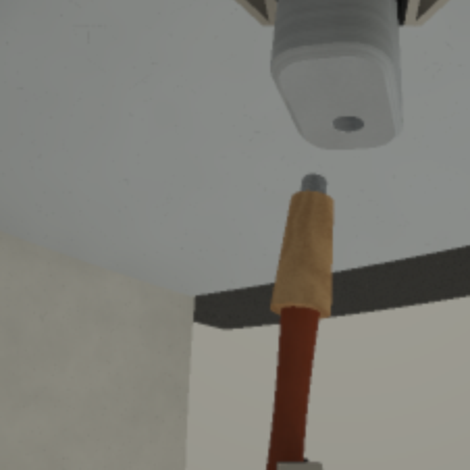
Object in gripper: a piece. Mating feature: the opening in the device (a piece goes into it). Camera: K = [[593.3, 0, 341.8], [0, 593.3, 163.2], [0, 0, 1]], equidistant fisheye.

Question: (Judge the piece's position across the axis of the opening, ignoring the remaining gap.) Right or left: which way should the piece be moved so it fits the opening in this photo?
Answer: right
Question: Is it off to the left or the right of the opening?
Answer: left
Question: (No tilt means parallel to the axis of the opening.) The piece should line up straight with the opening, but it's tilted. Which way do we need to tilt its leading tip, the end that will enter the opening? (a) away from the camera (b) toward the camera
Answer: b
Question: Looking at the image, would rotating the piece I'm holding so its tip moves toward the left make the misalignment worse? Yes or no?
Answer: No
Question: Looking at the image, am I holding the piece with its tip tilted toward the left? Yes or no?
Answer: No
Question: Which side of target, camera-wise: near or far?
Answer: Far.
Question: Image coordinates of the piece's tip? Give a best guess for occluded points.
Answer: (314, 179)
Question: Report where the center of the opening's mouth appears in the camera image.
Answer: (348, 124)
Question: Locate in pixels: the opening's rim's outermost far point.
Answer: (347, 132)
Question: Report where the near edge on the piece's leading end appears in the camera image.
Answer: (314, 173)
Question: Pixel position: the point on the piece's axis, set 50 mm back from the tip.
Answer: (290, 406)
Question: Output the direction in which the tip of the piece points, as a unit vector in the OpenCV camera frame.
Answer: [0.08, -0.87, 0.49]
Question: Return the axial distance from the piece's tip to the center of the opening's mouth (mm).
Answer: 1.5 mm
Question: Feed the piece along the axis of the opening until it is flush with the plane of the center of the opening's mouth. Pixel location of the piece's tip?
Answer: (315, 173)
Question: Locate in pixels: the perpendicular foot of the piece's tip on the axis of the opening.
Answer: (347, 131)
